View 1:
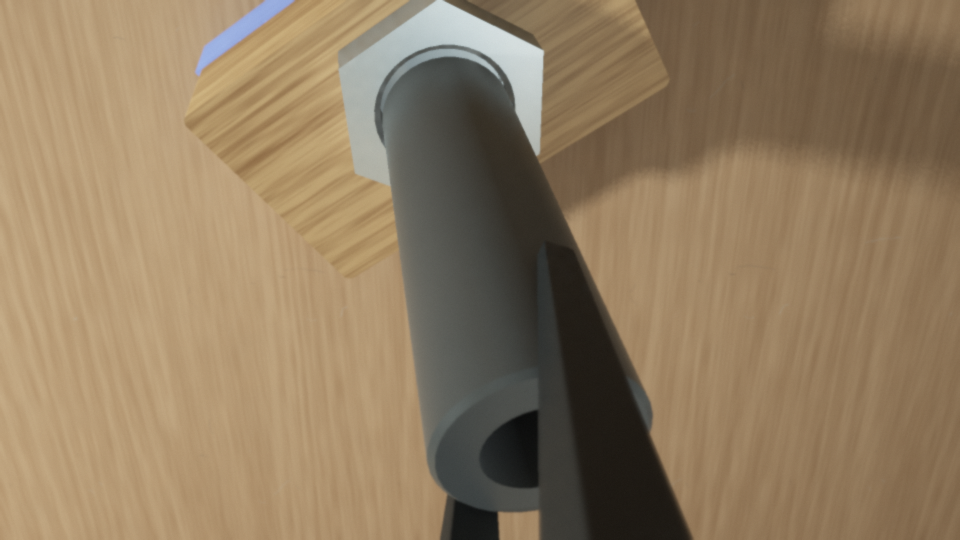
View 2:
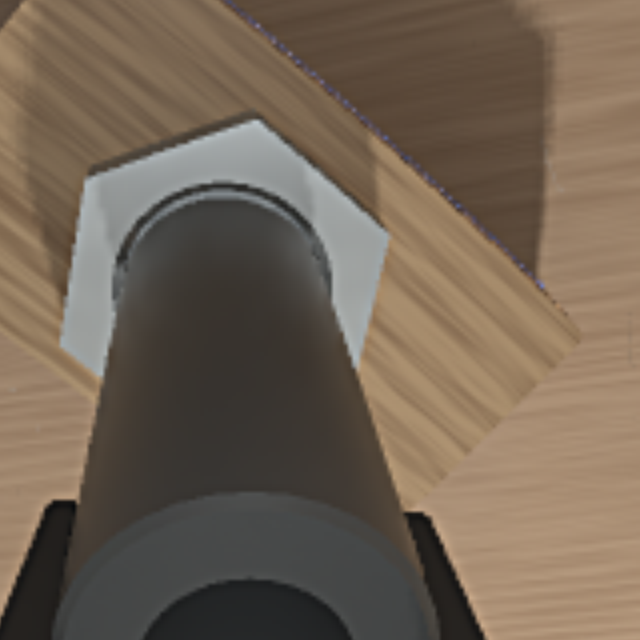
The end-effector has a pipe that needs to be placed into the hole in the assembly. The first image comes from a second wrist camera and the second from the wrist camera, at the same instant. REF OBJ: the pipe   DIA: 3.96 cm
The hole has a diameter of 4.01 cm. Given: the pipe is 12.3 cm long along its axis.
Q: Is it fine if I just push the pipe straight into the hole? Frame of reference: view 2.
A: Yes. It's lined up and straight, so push it straight in.
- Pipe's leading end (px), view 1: (447, 119)
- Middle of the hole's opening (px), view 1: (445, 114)
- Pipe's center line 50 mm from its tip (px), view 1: (473, 210)
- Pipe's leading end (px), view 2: (222, 295)
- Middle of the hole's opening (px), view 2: (222, 290)
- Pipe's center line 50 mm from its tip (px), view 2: (229, 392)
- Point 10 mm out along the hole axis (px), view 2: (223, 306)
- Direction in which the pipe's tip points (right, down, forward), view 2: [0.01, -0.40, 0.91]
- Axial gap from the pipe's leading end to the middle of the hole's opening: 3.4 mm
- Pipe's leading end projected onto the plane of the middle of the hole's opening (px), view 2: (222, 290)
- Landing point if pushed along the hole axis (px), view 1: (445, 114)
